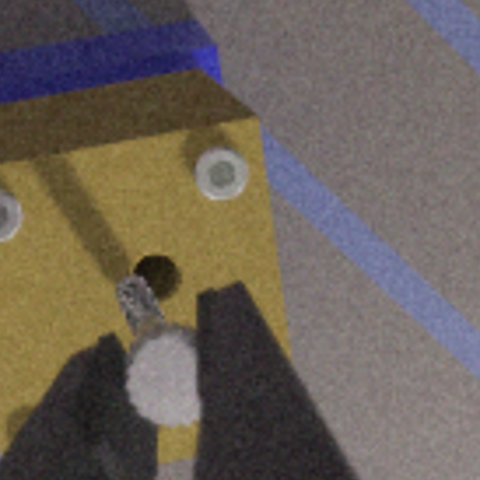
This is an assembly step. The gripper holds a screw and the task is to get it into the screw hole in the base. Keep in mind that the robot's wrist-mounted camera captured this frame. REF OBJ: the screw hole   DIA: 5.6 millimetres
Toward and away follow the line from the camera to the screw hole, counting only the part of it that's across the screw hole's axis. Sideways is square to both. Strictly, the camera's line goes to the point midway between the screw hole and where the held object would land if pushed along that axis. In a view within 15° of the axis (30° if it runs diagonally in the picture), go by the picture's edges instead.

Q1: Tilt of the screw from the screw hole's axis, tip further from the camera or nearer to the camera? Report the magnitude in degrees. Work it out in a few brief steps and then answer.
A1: If it were straight, the screw would be seen about 17° from end-on
It's seen about 17° from end-on
Its tail end leans 17 - 17 = 0°
Final answer: 0°
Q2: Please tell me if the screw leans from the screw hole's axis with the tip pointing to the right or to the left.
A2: Left
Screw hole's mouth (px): (155, 277)
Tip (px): (131, 290)
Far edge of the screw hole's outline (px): (163, 297)
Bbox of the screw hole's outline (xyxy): [132, 254, 178, 299]
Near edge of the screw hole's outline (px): (147, 256)
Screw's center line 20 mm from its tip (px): (155, 339)
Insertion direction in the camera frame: [-0.12, -0.32, 0.94]
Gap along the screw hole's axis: 1.4 mm
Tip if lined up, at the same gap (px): (157, 280)
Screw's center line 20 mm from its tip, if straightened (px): (150, 344)
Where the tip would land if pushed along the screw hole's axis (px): (129, 286)
